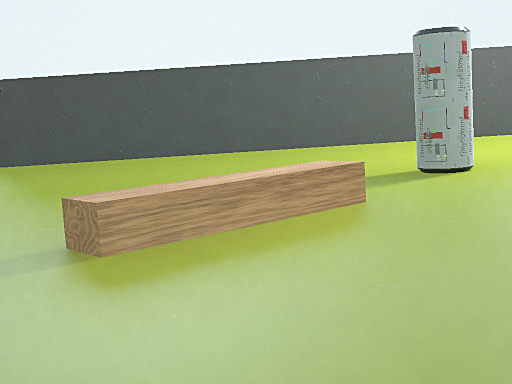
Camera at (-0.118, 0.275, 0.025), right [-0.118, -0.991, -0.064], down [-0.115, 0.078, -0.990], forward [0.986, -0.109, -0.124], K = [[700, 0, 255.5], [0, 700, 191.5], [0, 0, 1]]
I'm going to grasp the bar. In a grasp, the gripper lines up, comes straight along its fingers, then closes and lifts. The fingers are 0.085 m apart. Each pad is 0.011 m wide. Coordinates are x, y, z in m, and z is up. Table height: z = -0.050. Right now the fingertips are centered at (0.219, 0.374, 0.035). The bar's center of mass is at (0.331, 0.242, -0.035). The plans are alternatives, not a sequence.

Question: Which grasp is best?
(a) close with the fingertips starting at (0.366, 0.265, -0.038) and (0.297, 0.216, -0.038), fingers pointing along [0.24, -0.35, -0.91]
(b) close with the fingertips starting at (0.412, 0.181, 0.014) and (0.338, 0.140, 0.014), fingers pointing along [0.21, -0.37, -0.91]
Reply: (a)

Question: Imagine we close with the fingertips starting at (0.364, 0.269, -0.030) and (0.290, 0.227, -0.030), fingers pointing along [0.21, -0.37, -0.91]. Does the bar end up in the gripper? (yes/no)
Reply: yes

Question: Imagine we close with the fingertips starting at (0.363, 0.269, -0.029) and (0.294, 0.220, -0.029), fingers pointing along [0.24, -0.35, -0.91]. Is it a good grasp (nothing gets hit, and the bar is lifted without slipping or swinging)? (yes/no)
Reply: yes

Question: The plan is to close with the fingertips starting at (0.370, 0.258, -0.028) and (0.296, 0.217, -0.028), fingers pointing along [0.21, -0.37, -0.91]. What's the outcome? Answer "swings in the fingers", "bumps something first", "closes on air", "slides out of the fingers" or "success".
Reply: success

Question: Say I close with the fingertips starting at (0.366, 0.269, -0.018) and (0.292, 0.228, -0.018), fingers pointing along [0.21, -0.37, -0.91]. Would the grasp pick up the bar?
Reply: No.

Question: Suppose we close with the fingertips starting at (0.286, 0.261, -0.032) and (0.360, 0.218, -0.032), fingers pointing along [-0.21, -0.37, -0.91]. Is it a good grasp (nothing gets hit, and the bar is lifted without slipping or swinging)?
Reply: No

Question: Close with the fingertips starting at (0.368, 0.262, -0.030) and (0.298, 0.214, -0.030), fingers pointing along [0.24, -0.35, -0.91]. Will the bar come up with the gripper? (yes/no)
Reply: yes

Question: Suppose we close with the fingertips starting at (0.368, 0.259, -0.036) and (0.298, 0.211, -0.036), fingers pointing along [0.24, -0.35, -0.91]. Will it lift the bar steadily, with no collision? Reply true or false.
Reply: true
